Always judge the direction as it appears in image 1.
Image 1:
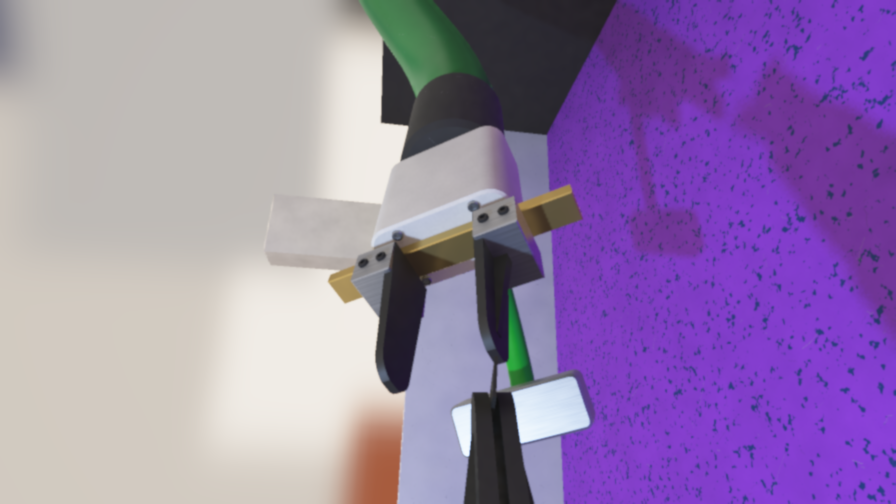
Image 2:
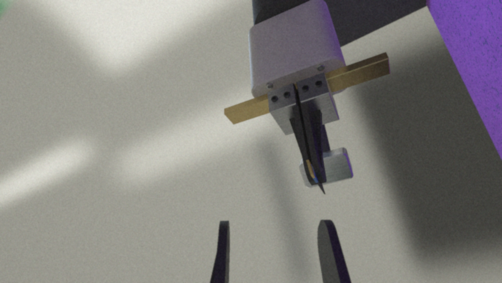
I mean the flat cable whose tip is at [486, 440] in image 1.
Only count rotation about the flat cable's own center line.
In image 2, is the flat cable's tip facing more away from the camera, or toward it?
toward
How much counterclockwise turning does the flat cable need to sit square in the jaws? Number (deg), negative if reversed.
7
